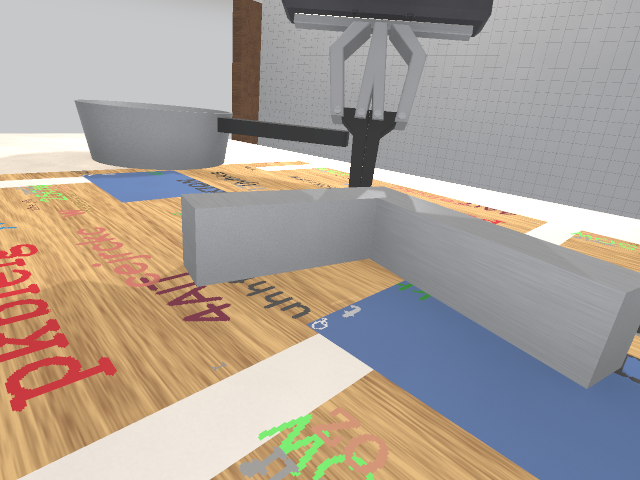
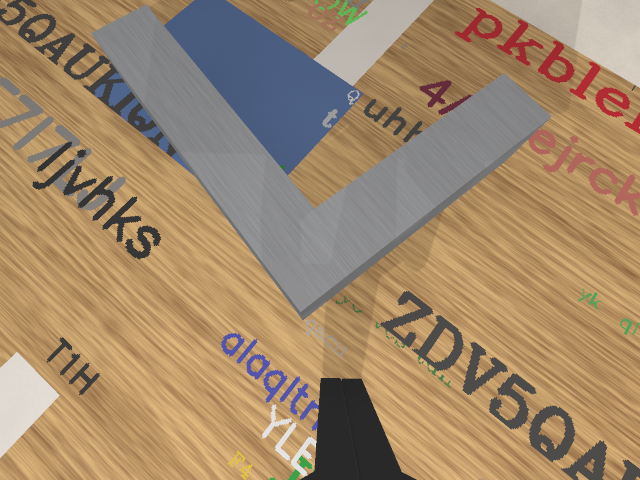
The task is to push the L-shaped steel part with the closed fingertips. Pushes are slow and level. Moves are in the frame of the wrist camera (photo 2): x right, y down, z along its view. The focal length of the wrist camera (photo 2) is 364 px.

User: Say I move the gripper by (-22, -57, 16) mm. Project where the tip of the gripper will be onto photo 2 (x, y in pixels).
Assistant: (278, 229)

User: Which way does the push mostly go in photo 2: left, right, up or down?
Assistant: up

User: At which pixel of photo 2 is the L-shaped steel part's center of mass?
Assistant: (305, 169)

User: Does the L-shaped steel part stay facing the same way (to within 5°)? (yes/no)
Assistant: no

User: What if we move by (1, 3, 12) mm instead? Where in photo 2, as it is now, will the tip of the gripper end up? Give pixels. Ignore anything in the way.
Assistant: (340, 396)

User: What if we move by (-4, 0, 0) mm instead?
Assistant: (329, 403)

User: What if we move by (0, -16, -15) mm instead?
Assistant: (343, 371)

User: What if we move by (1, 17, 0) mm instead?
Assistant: (343, 457)

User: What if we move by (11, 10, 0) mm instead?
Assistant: (373, 434)
